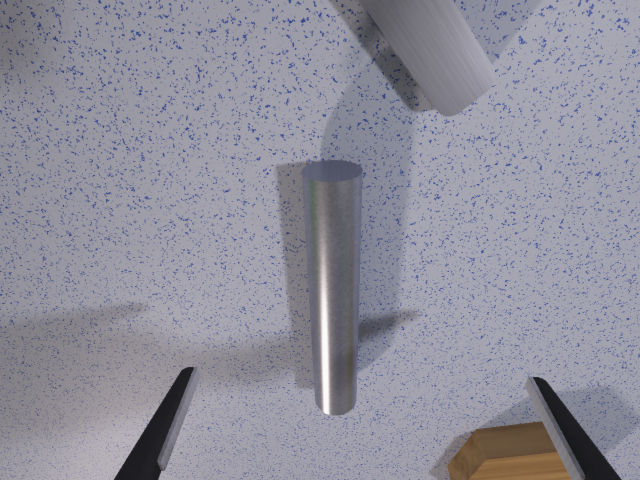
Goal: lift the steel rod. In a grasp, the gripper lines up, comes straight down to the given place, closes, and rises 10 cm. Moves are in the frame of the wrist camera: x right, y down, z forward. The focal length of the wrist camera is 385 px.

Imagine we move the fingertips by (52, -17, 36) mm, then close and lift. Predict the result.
A finger hits the steel rod on the way in.

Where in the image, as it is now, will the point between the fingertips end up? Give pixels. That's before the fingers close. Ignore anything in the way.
(472, 305)

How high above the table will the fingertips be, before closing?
4 mm

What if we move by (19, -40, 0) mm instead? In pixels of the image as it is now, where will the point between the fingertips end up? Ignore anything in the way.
(418, 254)

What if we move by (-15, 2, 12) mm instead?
(314, 369)
